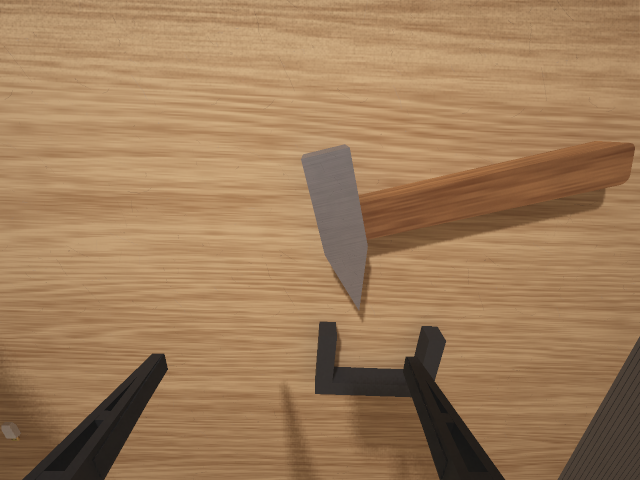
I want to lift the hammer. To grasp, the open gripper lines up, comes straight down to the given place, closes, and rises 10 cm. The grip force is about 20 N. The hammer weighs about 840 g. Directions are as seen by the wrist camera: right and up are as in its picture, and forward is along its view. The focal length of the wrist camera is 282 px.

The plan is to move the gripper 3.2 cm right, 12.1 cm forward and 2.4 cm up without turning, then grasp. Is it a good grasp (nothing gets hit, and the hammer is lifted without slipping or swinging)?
No.

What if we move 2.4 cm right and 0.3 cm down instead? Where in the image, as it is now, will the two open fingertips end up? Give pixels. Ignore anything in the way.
[224, 367] and [461, 370]

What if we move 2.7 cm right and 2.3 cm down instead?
[233, 416] and [469, 418]

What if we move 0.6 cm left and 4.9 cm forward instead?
[202, 325] and [369, 327]
